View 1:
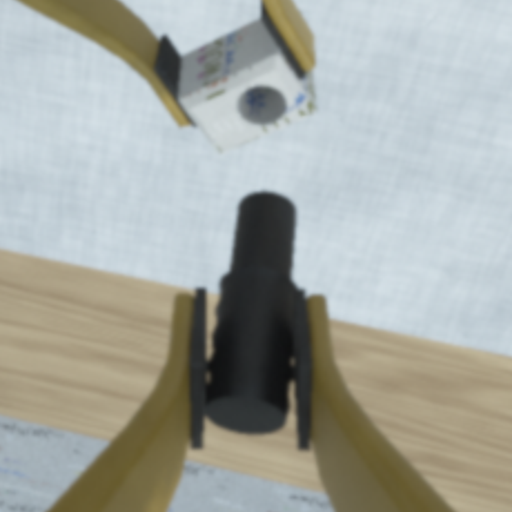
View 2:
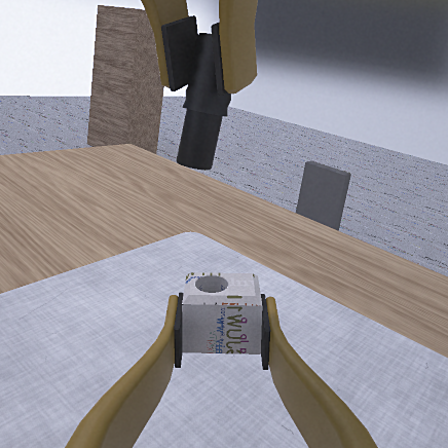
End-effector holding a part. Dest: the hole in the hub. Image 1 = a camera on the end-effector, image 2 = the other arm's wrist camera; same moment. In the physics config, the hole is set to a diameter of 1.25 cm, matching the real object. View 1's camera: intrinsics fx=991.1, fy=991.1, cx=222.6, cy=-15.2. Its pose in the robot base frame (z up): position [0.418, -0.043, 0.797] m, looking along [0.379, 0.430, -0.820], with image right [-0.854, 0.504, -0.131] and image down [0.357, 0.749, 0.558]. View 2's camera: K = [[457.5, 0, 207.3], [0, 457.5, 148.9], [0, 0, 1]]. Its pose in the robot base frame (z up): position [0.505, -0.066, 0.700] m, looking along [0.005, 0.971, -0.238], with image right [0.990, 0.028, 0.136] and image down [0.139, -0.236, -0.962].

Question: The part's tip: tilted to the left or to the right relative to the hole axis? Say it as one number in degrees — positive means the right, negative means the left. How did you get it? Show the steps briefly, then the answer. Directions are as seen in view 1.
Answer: Tip at (267, 208)
30 mm back along its center line: (252, 347)
If it were straight, that would be at (271, 327)
The difference has a component of 19.3 px to the left
At about 5.65 px/mm, that's 19.3 / 5.65 = 3.4 mm
Its rear end leans asin(3.4 / 30) = 7° that way, so its tip points to the right
Final answer: 7
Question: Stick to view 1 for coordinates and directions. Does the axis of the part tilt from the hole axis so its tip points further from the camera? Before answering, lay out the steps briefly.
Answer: If it were straight, the part would be seen about 43° from end-on
It's seen about 55° from end-on
Its rear end leans 55 - 43 = 12° further from the camera, so its tip points nearer to the camera
Final answer: No
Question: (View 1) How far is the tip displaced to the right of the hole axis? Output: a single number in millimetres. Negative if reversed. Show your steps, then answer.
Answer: Tip at (267, 208), hole at (261, 106)
Gap along the axis ≈ 49.3 mm
Pushed straight in, it lands at (263, 67)
Its miss has a component of 2.9 px to the right
Scale that way ≈ 4.05 px/mm
Offset = 2.9 / 4.05 = 0.7 mm
Final answer: 0.7
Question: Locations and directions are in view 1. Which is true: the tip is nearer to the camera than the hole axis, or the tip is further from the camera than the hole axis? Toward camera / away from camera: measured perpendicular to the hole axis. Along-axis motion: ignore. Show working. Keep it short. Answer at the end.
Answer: View 1: tip at (267, 208), hole at (261, 106)
View 2: tip at (193, 165), hole at (211, 283)
Let g be the gap along the axis, d the offset away from view 1's camera, and s the offset to the right in view 1
s ≈ 0.7 mm
In view 1 it looks 20.4 mm out along the axis: 0.6 g + 0.8 d = 20.4
In view 2 it looks 37.6 mm out along the axis: 0.86 g + 0.44 d + 0.24 s = 37.6
Solving: g = 49.5 mm, d = -11.6 mm
Final answer: Nearer
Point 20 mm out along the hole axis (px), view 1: (263, 158)
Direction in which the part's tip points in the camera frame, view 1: [0.12, -0.67, 0.73]
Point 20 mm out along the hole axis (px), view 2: (212, 234)
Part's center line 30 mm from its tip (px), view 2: (212, 76)
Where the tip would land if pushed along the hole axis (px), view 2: (194, 297)
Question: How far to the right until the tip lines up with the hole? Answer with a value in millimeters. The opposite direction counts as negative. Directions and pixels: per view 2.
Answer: 6.4
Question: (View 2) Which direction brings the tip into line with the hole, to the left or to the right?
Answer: Right
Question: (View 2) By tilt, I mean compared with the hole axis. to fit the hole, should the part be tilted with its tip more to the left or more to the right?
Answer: right
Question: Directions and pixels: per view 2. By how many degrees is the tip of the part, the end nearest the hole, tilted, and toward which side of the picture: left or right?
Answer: 12° to the left
